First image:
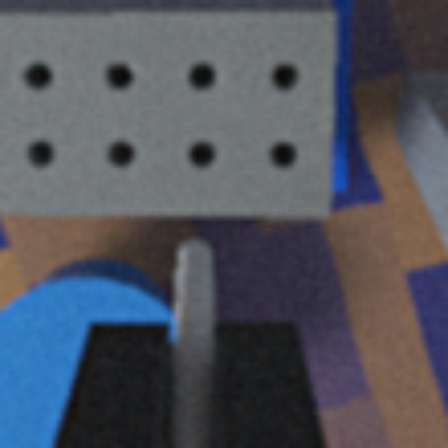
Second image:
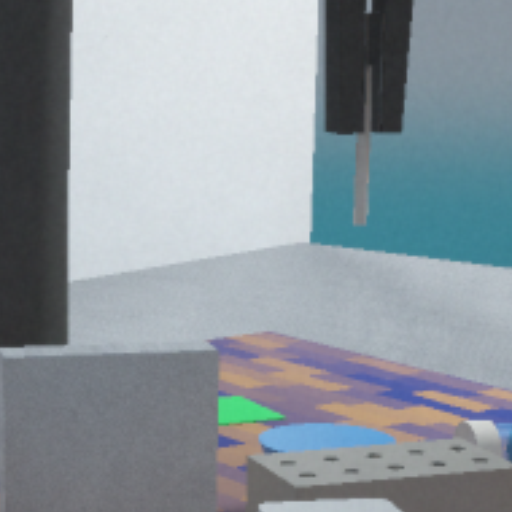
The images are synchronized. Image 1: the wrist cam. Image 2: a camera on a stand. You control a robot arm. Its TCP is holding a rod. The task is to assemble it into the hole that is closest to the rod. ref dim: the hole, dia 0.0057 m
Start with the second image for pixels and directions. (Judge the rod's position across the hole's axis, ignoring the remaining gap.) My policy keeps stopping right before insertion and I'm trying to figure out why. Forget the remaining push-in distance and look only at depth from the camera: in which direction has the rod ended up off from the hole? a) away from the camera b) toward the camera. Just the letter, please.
a
